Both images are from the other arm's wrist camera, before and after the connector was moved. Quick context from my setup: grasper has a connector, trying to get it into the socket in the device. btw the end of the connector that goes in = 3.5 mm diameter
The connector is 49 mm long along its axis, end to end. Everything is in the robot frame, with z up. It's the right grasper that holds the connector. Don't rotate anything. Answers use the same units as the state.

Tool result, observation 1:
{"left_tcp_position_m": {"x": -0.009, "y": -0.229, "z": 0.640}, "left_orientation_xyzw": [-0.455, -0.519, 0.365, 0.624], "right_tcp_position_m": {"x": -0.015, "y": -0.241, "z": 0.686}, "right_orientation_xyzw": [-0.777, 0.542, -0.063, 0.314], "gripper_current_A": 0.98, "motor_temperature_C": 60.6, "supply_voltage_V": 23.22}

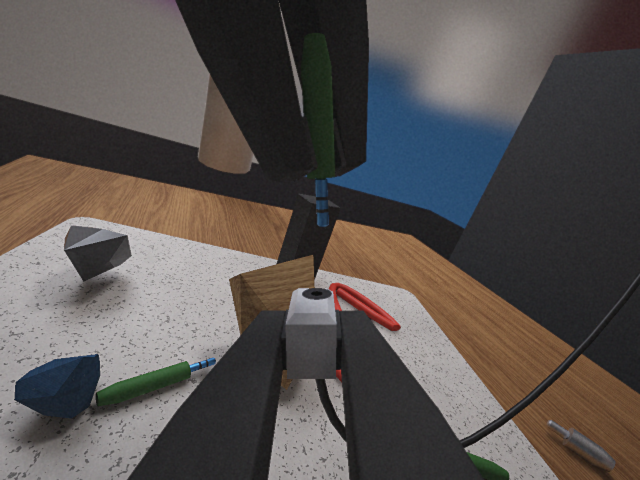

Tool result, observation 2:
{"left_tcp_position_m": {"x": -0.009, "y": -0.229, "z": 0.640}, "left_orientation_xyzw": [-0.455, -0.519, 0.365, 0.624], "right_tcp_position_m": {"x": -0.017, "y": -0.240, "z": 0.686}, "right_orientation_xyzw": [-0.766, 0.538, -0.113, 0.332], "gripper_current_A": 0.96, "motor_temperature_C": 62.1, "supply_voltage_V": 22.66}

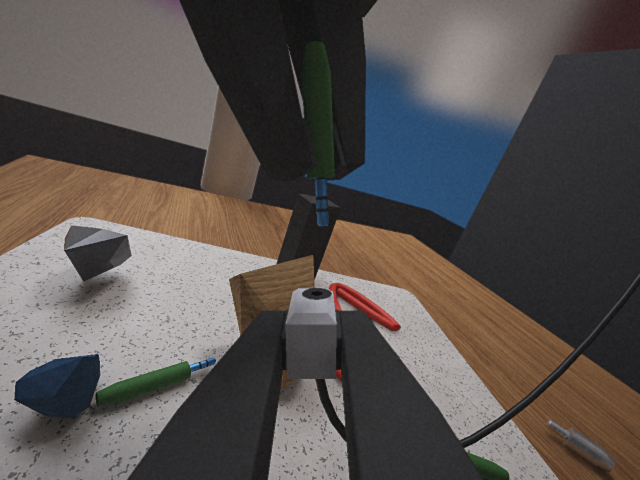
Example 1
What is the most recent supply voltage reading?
22.66 V
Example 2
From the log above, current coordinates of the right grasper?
{"x": -0.017, "y": -0.240, "z": 0.686}
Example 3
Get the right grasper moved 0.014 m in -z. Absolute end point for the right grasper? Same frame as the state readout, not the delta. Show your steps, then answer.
Now at {"x": -0.017, "y": -0.240, "z": 0.686}
Move by {"x": 0.000, "y": 0.000, "z": -0.014}
x: -0.017 + 0.000 = -0.017
y: -0.240 + 0.000 = -0.240
z: 0.686 - 0.014 = 0.672
Answer: {"x": -0.017, "y": -0.240, "z": 0.672}
